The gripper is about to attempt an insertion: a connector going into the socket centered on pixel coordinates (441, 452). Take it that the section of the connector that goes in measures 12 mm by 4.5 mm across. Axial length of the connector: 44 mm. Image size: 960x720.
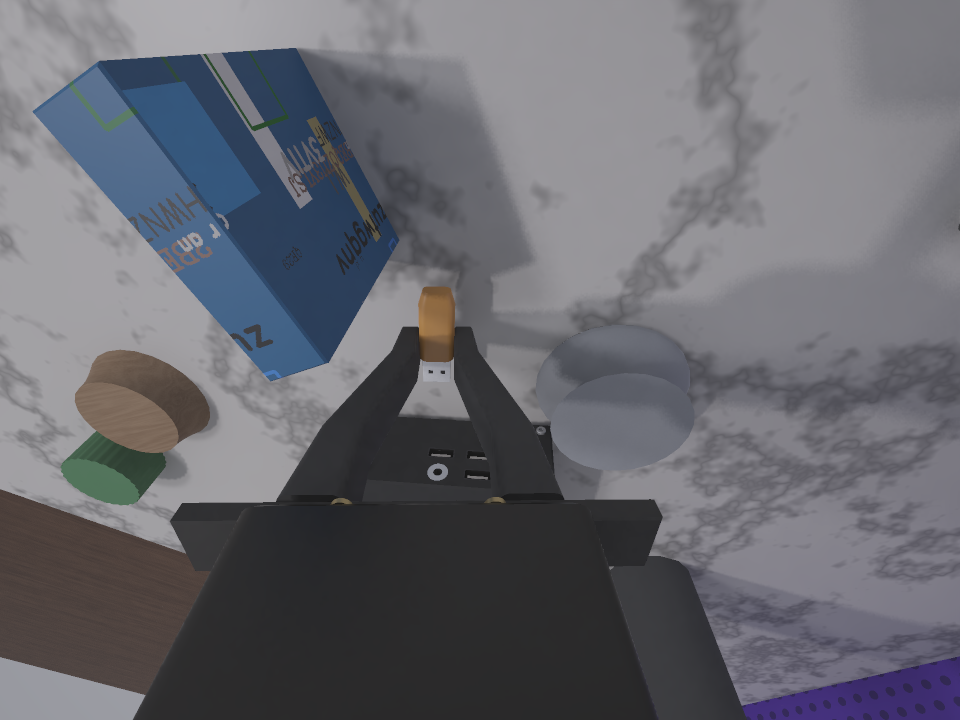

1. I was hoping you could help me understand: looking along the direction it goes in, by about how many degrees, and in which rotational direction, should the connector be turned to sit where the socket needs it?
7° clockwise
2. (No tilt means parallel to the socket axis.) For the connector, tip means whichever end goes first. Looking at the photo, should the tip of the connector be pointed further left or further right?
It should be pointed further right.
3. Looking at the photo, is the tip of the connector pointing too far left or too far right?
It's pointing too far left.
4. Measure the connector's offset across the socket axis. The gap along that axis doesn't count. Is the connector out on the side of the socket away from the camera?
Yes
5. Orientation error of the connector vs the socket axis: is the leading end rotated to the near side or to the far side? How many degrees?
1° to the near side
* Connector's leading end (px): (436, 379)
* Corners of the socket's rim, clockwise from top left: (429, 448), (454, 450), (452, 457), (428, 455)
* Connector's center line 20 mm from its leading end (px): (436, 341)
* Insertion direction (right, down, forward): [0.02, 0.80, 0.60]
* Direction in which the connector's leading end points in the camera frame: [-0.04, 0.81, 0.58]
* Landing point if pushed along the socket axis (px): (441, 445)
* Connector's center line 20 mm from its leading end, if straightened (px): (434, 342)
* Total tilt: 4°
